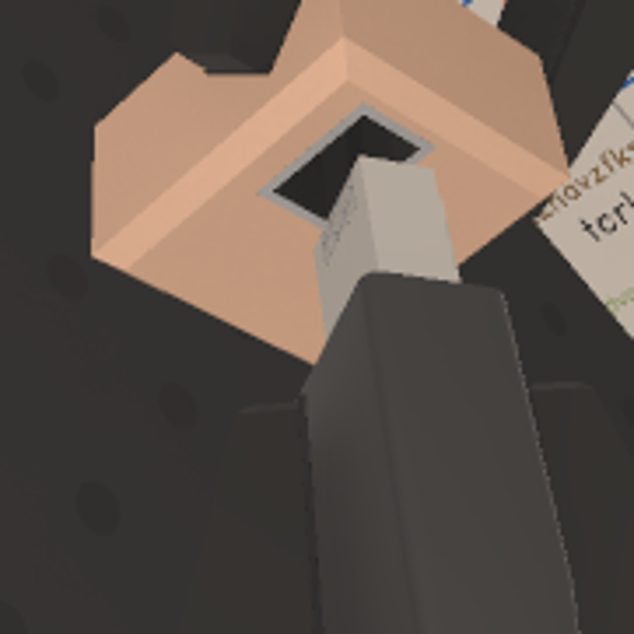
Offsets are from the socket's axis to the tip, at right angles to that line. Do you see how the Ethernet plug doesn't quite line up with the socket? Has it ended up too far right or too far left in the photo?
It's ended up too far right.
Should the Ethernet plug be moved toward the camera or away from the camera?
away from the camera
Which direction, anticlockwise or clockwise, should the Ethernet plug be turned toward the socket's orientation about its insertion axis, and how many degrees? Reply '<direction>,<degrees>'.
clockwise,23
